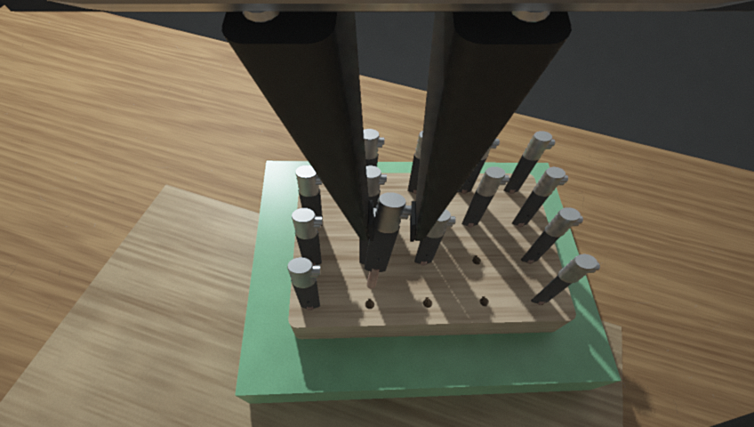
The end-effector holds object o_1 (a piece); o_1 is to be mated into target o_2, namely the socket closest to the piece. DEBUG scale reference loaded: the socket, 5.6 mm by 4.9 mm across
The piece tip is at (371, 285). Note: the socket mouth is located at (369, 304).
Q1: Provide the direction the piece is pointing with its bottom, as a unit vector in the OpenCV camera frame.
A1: [-0.14, 0.61, 0.78]

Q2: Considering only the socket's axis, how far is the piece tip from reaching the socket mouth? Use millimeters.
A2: 16.7 mm

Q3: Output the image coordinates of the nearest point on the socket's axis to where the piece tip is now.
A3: (371, 292)

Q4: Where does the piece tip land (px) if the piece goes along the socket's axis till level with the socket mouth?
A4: (369, 297)

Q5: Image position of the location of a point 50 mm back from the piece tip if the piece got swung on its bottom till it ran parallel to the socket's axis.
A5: (376, 233)

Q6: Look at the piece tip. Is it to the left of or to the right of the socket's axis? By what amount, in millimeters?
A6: left, 0.4 mm

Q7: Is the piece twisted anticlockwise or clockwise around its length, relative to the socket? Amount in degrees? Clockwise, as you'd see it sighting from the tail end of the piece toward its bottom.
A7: clockwise, 4°

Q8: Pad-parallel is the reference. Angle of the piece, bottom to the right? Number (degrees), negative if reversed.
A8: -9

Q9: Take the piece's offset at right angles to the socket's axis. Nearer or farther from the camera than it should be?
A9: farther

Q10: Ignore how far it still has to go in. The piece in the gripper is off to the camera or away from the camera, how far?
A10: Away from the camera, 3.6 mm.

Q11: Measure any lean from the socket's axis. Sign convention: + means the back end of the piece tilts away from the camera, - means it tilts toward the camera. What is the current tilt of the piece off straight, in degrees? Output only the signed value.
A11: +7

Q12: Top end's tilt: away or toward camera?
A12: away
